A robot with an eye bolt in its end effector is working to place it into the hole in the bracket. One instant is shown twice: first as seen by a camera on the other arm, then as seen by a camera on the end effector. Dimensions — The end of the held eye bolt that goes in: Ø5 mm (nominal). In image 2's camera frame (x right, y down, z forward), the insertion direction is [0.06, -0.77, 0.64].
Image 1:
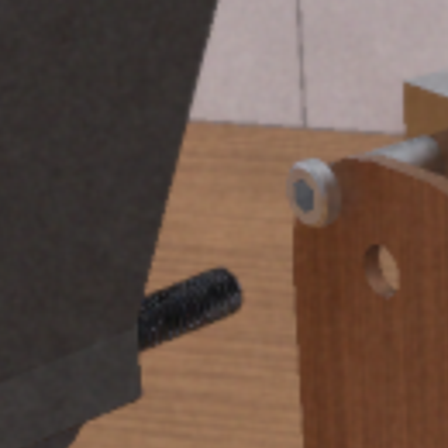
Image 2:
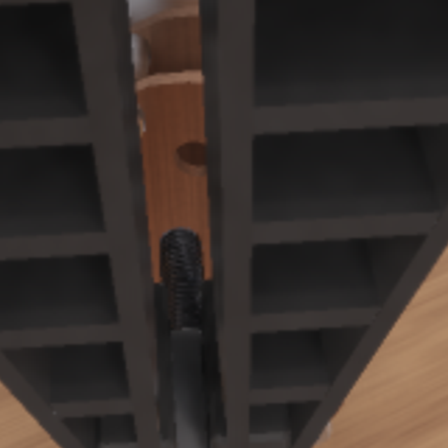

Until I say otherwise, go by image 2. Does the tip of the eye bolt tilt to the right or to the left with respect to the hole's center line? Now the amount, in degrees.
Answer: Left, 8 degrees

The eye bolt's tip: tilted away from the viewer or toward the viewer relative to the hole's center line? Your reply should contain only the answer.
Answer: Away

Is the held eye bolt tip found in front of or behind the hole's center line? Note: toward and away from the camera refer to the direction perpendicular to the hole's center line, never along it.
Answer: In front
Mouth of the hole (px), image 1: [381, 270]
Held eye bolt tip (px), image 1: [226, 290]
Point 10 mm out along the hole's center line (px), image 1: [302, 296]
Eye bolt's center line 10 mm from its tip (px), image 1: [149, 321]
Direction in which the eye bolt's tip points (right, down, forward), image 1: [0.60, -0.32, 0.73]
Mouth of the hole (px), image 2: [195, 159]
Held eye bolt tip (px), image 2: [180, 242]
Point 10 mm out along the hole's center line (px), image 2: [187, 211]
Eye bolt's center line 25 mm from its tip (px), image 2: [191, 411]
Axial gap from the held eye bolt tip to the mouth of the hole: 19.1 mm
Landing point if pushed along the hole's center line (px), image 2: [195, 138]
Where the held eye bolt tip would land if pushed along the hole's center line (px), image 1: [380, 240]
